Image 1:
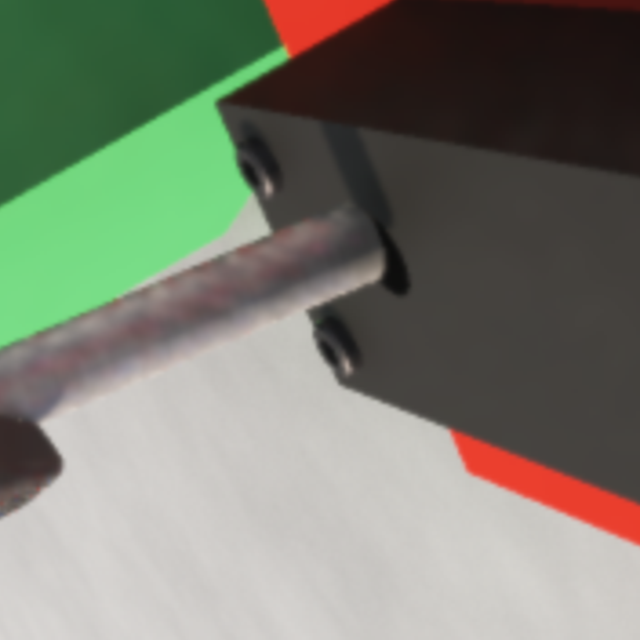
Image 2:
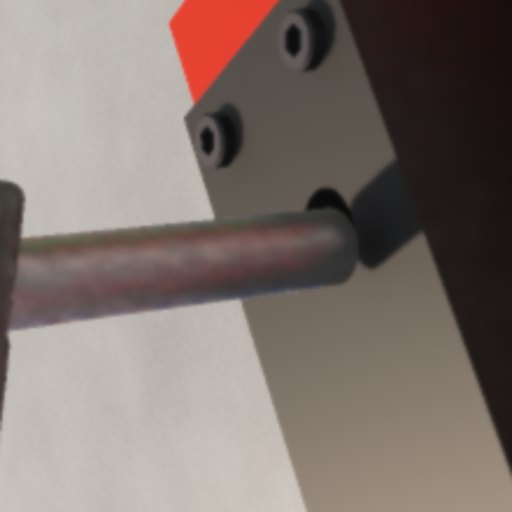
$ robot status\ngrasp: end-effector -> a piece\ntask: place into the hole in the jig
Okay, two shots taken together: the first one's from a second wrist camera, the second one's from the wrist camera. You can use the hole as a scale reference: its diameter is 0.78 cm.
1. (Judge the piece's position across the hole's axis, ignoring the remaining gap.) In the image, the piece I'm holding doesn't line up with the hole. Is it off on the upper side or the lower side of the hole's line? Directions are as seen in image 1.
upper
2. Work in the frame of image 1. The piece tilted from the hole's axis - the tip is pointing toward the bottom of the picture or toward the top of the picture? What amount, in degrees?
7° down
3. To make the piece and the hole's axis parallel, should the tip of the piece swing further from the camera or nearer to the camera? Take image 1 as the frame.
Nearer
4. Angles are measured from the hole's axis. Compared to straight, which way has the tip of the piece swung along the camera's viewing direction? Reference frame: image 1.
Away from the camera
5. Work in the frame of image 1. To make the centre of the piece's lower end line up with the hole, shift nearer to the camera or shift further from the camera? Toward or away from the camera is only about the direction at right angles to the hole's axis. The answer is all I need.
Further
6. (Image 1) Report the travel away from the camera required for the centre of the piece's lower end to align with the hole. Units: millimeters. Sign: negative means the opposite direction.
3
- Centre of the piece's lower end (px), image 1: [360, 241]
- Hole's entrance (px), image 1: [379, 253]
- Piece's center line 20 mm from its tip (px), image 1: [139, 335]
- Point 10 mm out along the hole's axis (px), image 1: [276, 315]
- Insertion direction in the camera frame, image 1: [0.85, -0.50, 0.20]
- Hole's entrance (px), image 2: [328, 232]
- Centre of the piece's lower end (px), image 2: [331, 247]
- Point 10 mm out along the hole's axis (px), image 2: [226, 243]
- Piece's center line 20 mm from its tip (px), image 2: [135, 270]
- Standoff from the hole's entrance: 2 mm
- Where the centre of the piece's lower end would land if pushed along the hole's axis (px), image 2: [352, 245]
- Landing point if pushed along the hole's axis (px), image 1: [382, 228]
